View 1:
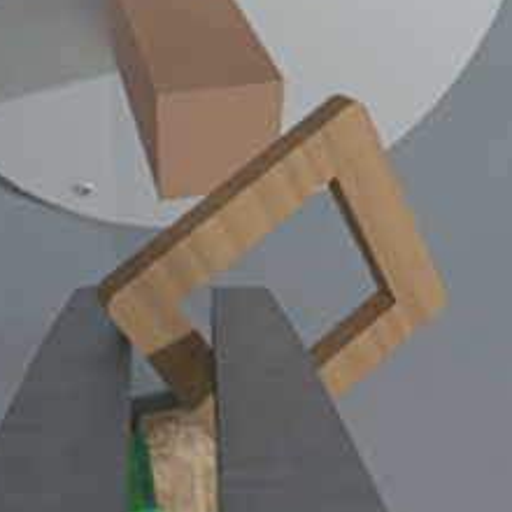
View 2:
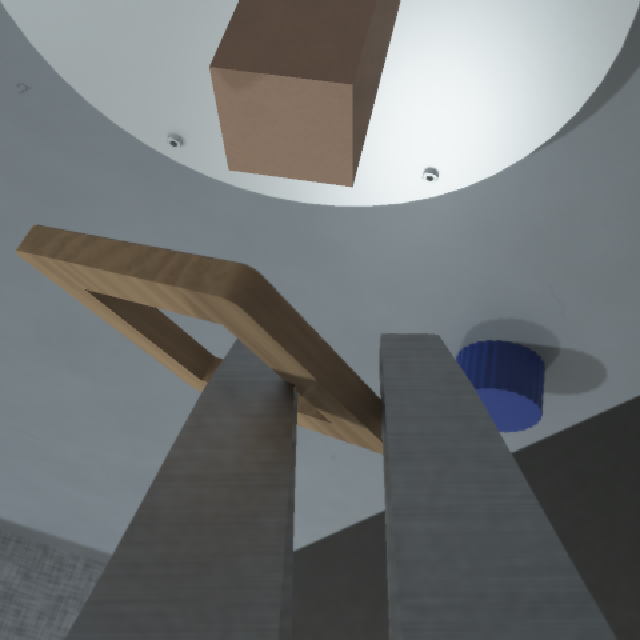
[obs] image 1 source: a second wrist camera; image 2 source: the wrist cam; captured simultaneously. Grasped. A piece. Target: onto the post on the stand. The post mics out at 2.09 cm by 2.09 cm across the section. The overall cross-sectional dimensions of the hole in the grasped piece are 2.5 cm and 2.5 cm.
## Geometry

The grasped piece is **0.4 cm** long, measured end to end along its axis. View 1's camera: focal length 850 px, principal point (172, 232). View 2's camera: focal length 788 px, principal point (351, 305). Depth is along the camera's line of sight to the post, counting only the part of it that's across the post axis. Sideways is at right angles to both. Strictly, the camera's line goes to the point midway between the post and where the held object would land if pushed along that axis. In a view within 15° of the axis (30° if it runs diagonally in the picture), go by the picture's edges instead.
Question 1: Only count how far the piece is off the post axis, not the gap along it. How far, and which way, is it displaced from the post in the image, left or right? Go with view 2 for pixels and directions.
1.0 mm right
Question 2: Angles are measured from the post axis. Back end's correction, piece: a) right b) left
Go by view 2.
a
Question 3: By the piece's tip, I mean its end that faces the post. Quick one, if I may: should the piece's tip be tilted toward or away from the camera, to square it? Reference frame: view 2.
Away
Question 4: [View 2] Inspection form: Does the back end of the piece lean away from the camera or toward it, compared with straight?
The back end leans 15° away from the camera.
